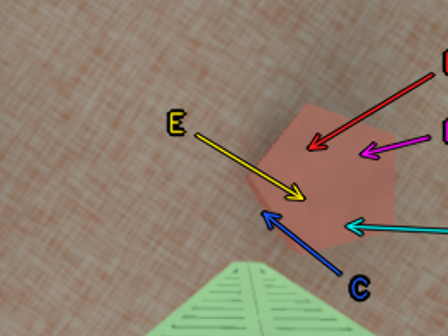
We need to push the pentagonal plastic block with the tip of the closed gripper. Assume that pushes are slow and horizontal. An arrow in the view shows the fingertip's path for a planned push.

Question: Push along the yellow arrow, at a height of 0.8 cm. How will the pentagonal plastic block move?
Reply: It slides, and turns counterclockwise by about 50° (seen from above).

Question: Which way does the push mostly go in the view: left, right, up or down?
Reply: right

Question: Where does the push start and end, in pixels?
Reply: From (196, 135) to (302, 198)
